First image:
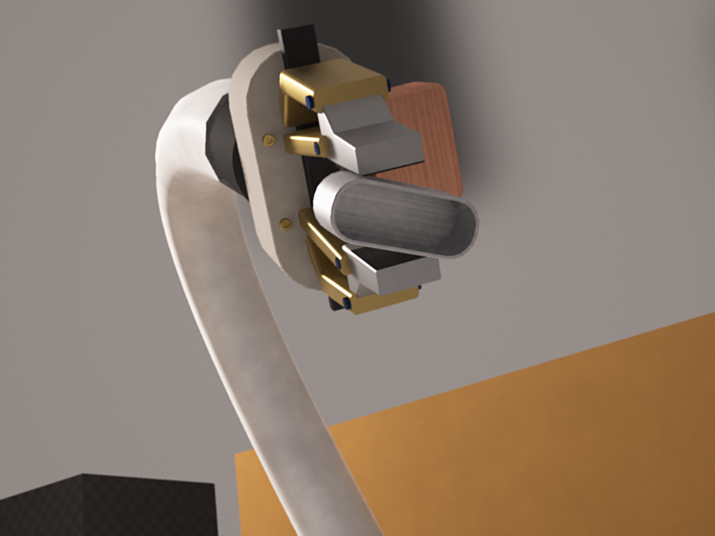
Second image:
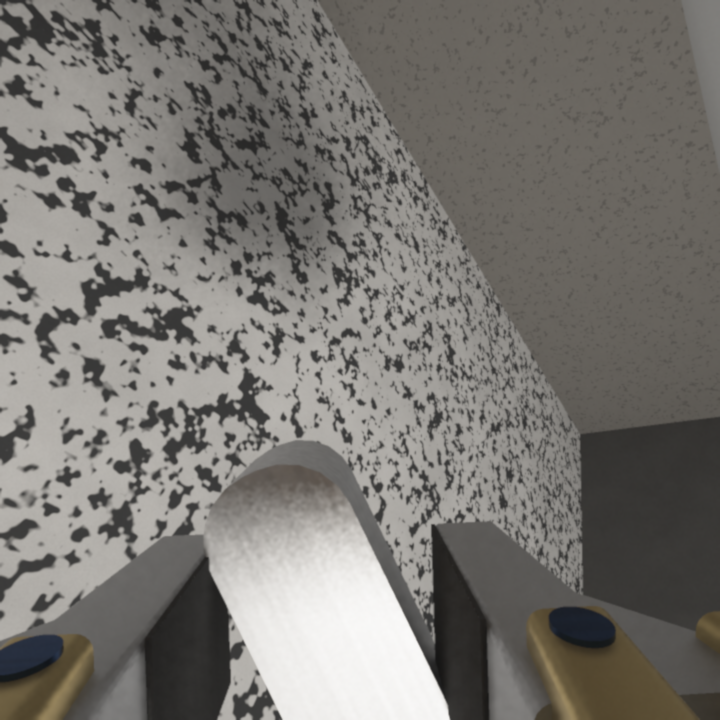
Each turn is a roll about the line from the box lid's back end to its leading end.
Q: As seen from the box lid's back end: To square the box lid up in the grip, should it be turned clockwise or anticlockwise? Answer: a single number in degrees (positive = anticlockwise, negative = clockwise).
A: -24
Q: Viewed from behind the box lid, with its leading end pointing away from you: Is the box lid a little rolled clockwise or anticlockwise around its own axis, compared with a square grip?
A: Anticlockwise
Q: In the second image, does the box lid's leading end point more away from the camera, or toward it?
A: Away
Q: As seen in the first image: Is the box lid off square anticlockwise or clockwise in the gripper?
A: Clockwise
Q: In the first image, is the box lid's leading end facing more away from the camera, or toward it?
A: Toward
